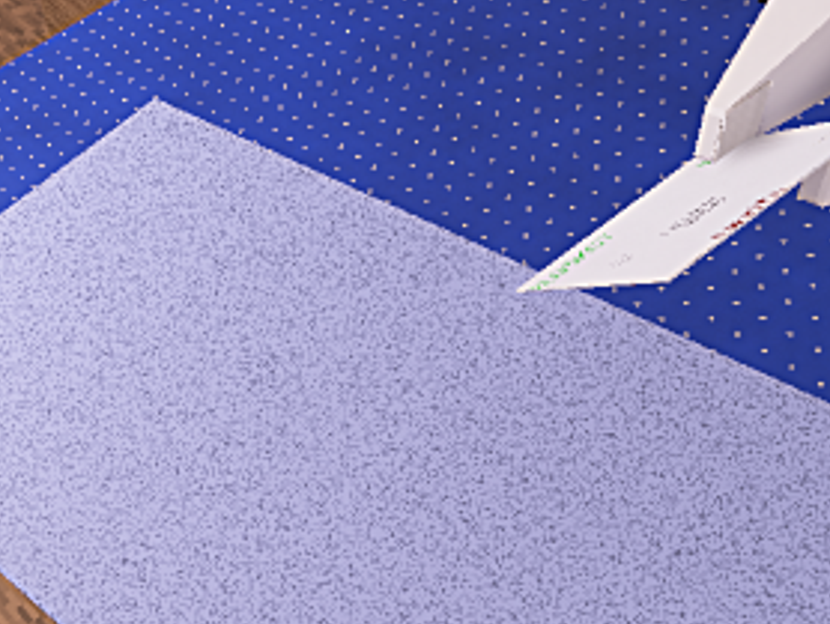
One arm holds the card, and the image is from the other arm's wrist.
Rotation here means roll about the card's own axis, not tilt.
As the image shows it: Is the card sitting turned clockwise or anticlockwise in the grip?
Anticlockwise
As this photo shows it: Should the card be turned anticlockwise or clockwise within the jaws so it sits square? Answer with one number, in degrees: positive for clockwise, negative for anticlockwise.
+32
